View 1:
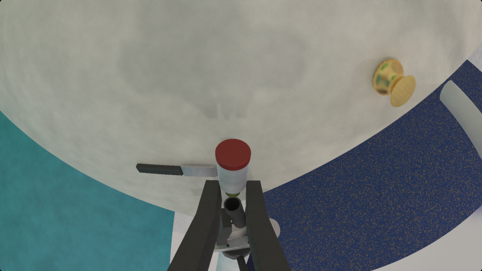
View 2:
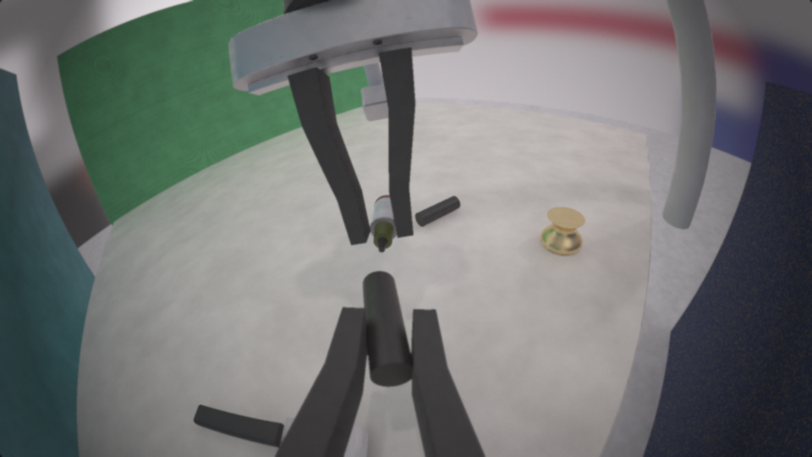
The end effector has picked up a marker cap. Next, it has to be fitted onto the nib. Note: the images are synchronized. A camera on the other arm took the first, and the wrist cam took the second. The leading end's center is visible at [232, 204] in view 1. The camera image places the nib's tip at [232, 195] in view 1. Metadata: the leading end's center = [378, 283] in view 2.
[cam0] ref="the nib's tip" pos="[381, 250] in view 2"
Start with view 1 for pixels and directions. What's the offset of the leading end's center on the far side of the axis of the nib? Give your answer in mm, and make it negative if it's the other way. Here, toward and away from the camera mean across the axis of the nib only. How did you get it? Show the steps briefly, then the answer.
View 1: leading end at [232, 204], nib at [232, 195]
View 2: leading end at [378, 283], nib at [381, 250]
Let g be the gap along the axis, d the offset away from view 1's camera, and s the offset to the right in view 1
s ≈ -0.2 mm
In view 1 it looks 8.1 mm out along the axis: 0.42 g - 0.91 d = 8.1
In view 2 it looks 17.0 mm out along the axis: 0.59 g + 0.78 d - 0.23 s = 17.0
Solving: g = 25.2 mm, d = 2.7 mm
Answer: 2.7
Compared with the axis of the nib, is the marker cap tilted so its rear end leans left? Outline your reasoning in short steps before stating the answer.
Leading end at [232, 204]
50 mm back along its center line: [239, 220]
If it were straight, that would be at [232, 219]
The difference has a component of 7.4 px right
At about 0.87 px/mm, that's 7.4 / 0.87 = 8.5 mm
Its rear end leans asin(8.5 / 50) = 10° that way, so its leading end points left
Answer: no
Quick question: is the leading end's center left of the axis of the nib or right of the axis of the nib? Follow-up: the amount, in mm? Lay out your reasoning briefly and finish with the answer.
Leading end at [232, 204], nib at [232, 195]
Gap along the axis ≈ 25.3 mm
Pushed straight on, it lands at [232, 192]
Its miss has a component of 0.3 px left
Scale that way ≈ 1.29 px/mm
Offset = 0.3 / 1.29 = 0.2 mm
Answer: 0.2 mm left
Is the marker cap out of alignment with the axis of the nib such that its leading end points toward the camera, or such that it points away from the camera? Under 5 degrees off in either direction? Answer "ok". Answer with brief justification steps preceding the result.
Leading end at [232, 204]
50 mm back along its center line: [239, 220]
If it were straight, that would be at [232, 219]
The difference has a component of 1.3 px toward the camera
At about 0.8 px/mm, that's 1.3 / 0.8 = 1.6 mm
Its rear end leans asin(1.6 / 50) = 2° that way, so its leading end points away from the camera
Answer: ok
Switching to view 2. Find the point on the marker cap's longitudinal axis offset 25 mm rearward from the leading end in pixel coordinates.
[383, 319]
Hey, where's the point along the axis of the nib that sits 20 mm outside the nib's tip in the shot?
[378, 272]
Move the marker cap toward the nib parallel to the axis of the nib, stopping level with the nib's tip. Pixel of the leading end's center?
[382, 253]
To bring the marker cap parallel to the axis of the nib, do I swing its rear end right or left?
left
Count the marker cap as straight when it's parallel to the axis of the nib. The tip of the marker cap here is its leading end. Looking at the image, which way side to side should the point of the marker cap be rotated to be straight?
Right
